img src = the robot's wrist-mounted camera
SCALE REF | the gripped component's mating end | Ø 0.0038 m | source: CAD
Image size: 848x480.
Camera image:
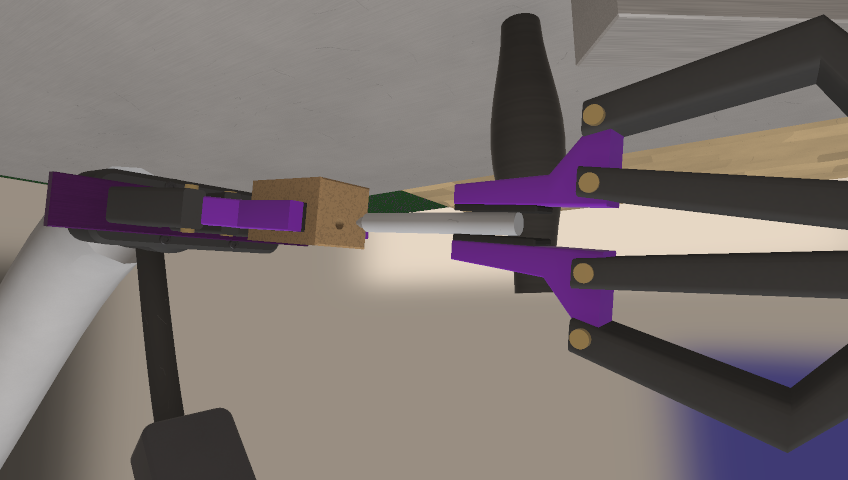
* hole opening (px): (339, 224)
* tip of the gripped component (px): (357, 222)
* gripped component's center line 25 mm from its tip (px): (416, 222)
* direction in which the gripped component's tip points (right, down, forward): [-0.81, -0.03, 0.58]
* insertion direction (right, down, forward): [-0.80, -0.05, 0.60]
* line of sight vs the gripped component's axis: 46°
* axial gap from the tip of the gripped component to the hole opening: 10 mm
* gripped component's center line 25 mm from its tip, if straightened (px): (414, 224)
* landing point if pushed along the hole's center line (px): (338, 221)
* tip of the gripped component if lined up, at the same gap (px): (358, 224)
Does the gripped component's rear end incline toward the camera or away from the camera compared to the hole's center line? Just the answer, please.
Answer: away
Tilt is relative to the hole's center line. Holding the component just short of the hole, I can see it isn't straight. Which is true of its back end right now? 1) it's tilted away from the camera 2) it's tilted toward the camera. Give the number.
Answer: 1
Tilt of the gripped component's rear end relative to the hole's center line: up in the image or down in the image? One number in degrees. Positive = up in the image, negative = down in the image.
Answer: +1
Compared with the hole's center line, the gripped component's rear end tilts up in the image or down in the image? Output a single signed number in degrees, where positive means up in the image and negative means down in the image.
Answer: +1
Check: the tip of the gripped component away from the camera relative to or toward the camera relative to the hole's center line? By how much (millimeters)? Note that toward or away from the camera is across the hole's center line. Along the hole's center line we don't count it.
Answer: 1 mm toward
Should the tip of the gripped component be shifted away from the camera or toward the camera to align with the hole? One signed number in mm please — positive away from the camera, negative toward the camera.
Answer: +1
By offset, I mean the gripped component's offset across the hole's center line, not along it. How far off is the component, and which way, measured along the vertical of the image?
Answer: 1 mm toward the top
